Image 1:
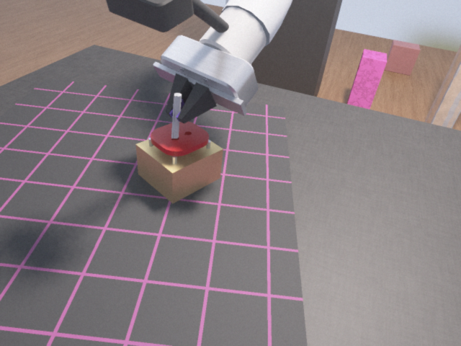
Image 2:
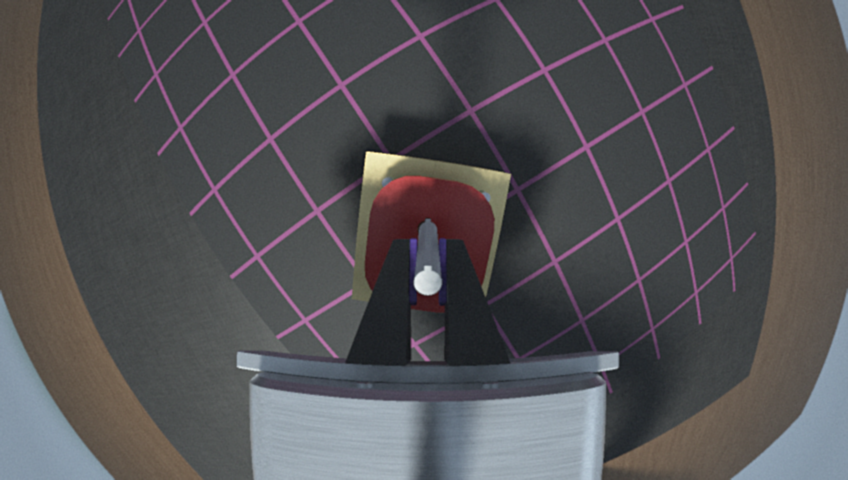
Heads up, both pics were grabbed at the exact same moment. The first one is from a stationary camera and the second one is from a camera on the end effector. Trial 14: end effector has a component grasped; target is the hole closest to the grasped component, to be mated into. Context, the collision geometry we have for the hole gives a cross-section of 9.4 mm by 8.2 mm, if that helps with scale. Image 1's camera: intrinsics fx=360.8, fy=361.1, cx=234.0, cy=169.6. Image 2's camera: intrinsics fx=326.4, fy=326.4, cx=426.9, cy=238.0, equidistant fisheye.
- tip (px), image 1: [175, 136]
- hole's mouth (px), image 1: [175, 138]
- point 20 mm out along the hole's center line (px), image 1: [175, 123]
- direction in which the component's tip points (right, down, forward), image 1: [-0.15, 0.81, 0.57]
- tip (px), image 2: [428, 230]
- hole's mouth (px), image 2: [426, 229]
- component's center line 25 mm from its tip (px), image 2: [428, 249]
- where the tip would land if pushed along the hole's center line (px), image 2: [427, 229]
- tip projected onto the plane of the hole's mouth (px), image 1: [175, 138]
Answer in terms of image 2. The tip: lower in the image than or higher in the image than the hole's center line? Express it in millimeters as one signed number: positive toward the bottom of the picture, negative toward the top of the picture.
-0.1
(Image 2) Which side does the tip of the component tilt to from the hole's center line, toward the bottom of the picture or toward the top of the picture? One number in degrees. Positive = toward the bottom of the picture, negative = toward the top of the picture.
-3
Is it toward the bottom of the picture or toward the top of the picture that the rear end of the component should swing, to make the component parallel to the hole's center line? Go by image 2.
up
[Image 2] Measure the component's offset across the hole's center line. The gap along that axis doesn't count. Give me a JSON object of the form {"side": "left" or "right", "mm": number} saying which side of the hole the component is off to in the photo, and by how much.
{"side": "right", "mm": 0.7}
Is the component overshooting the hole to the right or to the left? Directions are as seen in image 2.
right
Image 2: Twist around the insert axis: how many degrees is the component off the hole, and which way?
9°, counterclockwise
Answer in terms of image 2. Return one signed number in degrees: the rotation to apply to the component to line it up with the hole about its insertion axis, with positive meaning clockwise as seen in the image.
9
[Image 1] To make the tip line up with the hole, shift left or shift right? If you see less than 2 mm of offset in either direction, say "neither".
neither
